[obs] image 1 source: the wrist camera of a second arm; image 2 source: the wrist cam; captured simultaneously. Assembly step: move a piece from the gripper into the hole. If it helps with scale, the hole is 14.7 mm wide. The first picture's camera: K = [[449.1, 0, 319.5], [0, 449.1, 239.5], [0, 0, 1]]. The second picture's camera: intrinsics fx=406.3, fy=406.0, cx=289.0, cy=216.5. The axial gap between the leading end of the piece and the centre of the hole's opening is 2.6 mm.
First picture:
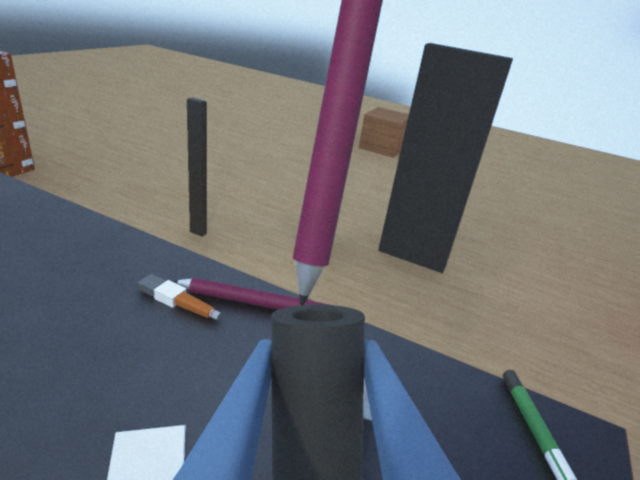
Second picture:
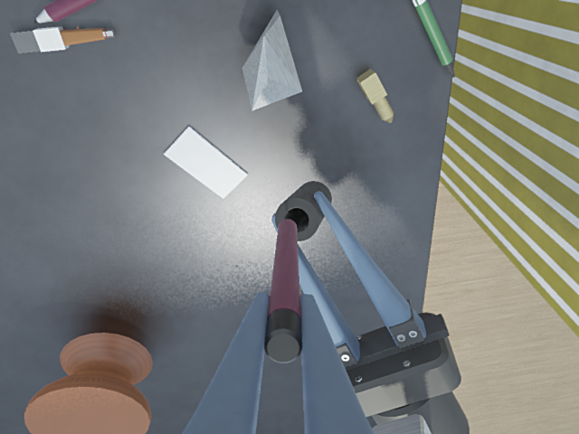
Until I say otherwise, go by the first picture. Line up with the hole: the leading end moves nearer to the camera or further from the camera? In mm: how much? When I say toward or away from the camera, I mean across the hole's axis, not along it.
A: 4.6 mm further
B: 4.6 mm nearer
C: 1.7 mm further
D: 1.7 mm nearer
D
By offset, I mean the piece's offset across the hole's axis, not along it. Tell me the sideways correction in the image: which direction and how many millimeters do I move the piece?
Right, 4.8 mm
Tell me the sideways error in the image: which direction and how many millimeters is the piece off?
Left, 4.8 mm
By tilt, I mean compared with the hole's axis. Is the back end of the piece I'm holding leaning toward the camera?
Yes.
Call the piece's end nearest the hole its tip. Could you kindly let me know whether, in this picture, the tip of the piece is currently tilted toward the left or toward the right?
The tip is tilted toward the left.
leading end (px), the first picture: (301, 304)
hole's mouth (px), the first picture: (318, 314)
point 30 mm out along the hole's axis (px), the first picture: (318, 212)
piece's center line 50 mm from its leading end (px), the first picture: (335, 135)
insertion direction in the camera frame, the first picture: [-0.01, 1.00, 0.08]
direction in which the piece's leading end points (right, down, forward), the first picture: [-0.19, 0.97, 0.18]
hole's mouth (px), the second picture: (296, 219)
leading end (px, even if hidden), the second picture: (287, 222)
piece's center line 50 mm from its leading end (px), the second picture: (286, 248)
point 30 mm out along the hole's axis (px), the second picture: (285, 233)
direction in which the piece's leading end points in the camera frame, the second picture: [0.00, -0.25, 0.97]
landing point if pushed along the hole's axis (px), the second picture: (288, 220)
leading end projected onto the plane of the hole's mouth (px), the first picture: (301, 313)
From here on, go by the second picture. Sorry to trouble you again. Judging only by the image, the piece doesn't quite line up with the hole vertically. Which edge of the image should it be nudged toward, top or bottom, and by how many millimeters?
Top, 0.9 mm
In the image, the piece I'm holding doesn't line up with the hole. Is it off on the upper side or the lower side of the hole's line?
lower
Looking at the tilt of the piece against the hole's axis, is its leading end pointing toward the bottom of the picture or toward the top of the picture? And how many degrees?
0°
